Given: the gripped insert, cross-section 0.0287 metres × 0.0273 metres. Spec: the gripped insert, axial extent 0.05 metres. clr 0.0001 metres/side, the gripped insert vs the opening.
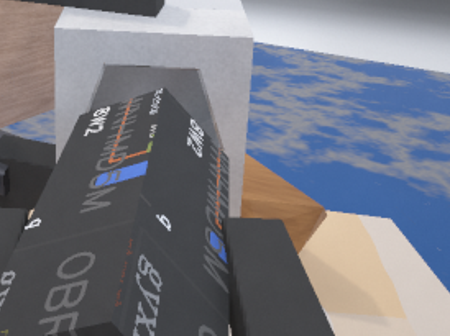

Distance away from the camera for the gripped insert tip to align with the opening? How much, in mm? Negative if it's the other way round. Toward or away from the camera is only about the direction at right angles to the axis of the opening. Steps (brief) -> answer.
Tip at [147, 157], opening at [149, 125]
Gap along the axis ≈ 7.8 mm
Pushed straight in, it lands at [149, 134]
Its miss has a component of 9.4 px farther from the camera
Scale that way ≈ 4.42 px/mm
Offset = 9.4 / 4.42 = 2.1 mm
=> -2.1

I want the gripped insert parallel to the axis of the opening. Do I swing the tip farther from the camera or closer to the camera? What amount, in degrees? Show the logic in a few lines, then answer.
If it were straight, the gripped insert would be seen about 34° from end-on
It's seen about 34° from end-on
Its tail end leans 34 - 34 = 0°
=> 0°

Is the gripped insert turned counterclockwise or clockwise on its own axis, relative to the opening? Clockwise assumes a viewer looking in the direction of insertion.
counterclockwise

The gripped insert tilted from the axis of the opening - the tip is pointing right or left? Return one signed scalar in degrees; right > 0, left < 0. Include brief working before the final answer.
Tip at [147, 157]
30 mm back along its center line: [118, 281]
If it were straight, that would be at [141, 285]
The difference has a component of 22.7 px left
At about 7.19 px/mm, that's 22.7 / 7.19 = 3.2 mm
Its tail end leans asin(3.2 / 30) = 6° that way, so its tip points right
=> 6

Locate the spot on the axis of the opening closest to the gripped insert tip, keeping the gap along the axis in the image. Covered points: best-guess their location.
[148, 147]
